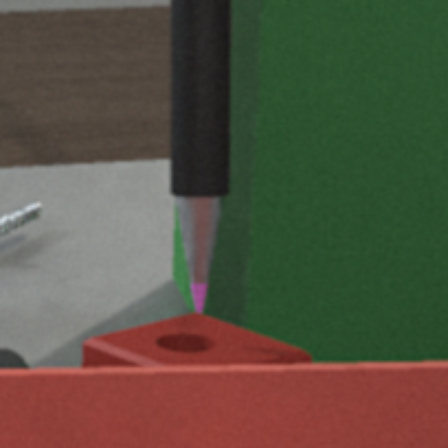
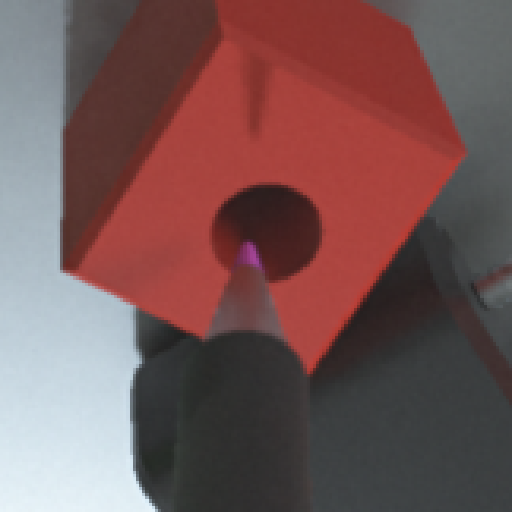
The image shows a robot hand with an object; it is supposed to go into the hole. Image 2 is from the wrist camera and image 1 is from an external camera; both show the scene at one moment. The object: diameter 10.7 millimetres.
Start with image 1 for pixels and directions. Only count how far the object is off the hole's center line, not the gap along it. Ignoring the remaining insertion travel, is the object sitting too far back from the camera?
Yes.
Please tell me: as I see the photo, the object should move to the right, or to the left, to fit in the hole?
To the left
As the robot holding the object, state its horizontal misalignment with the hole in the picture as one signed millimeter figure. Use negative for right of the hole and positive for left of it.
-2 mm
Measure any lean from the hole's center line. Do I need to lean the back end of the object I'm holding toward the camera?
Yes.
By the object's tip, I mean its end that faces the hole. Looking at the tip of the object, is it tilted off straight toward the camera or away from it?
Toward
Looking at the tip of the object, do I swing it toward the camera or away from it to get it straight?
Away
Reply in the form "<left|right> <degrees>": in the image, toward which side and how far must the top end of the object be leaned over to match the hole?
right 2
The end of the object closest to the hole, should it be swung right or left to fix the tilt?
It should be swung left.
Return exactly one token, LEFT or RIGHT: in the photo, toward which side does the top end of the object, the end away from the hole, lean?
LEFT
